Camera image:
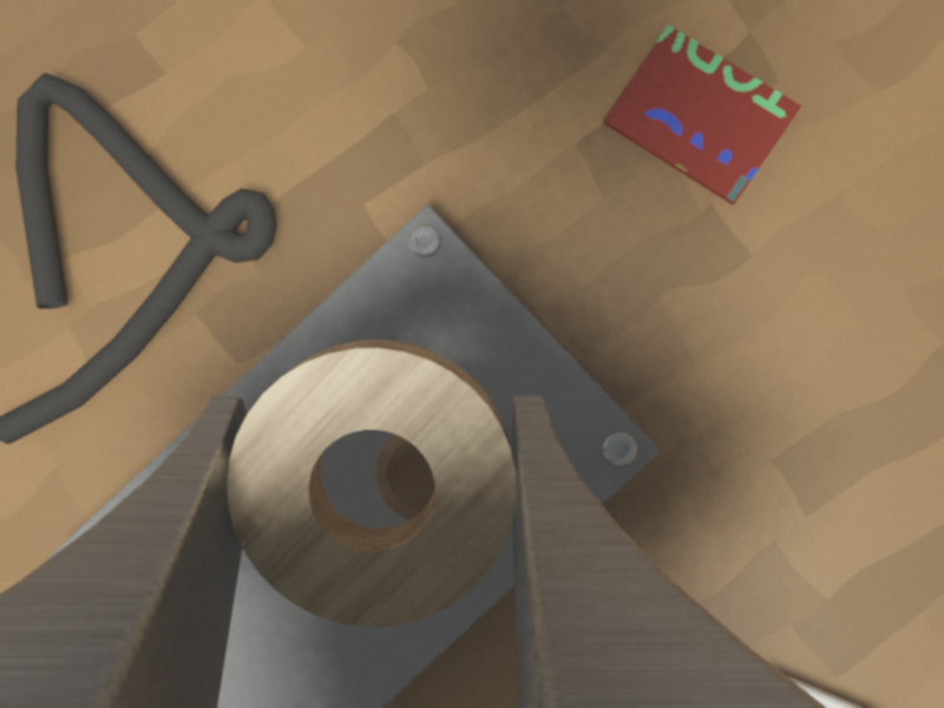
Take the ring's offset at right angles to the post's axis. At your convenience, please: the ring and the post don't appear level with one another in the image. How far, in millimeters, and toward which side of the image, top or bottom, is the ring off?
Toward the top, 0.9 mm
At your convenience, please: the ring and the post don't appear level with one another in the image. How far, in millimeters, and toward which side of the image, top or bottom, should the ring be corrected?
Toward the bottom, 0.9 mm
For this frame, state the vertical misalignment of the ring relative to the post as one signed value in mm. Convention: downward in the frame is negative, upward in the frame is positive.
+0.9 mm
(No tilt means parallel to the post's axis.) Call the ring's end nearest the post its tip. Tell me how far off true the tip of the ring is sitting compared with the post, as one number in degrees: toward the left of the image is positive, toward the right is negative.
6°
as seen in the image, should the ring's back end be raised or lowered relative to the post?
it should be raised.
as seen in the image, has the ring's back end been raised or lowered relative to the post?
it's been lowered.
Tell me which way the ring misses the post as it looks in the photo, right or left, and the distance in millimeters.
Left, 3.8 millimeters
